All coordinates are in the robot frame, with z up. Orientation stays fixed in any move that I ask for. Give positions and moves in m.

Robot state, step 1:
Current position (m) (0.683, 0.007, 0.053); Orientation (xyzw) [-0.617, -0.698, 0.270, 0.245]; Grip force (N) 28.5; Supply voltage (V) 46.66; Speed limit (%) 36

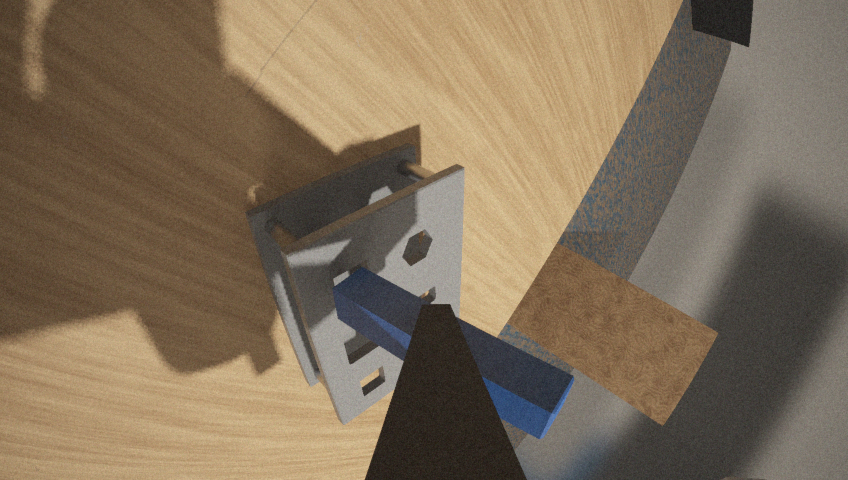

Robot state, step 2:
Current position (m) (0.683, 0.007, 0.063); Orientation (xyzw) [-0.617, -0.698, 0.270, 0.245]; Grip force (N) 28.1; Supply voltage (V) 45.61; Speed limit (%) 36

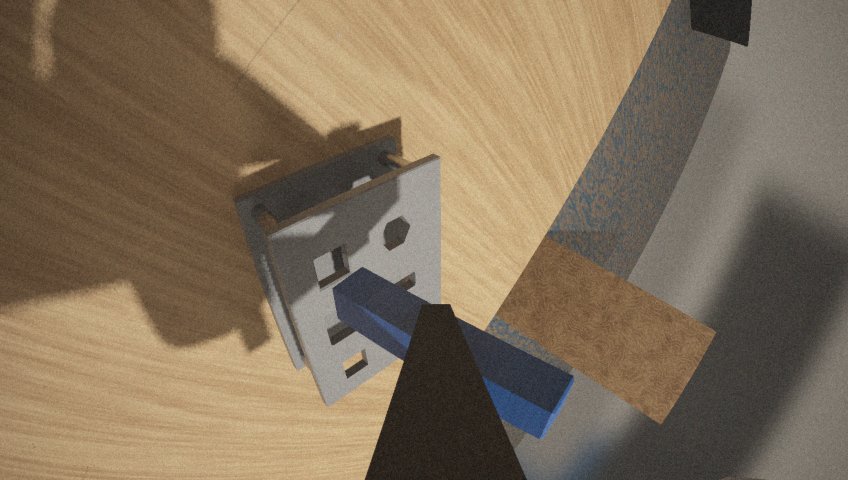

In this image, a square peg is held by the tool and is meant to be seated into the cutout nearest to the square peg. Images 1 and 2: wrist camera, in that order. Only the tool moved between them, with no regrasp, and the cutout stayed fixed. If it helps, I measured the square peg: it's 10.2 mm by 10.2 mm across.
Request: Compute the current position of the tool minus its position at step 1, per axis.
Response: (0.000, 0.000, 0.010)

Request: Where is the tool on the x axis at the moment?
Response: 0.683
